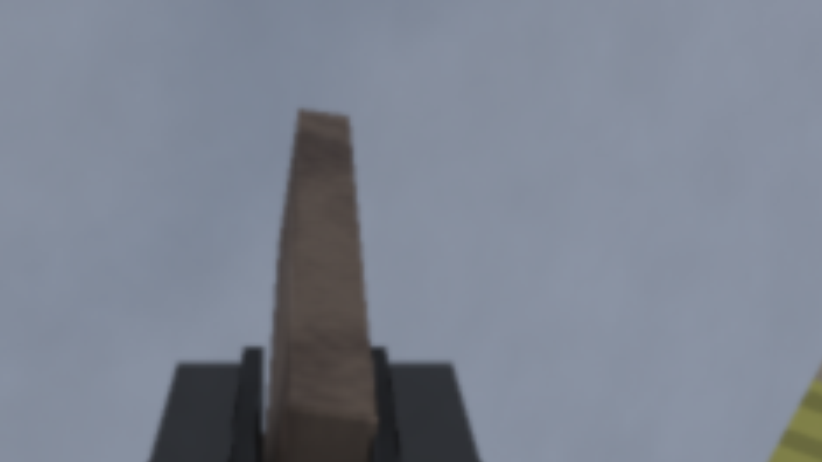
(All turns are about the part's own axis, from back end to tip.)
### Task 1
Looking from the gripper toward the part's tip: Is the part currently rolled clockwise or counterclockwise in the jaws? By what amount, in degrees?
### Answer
Clockwise, 8.5°
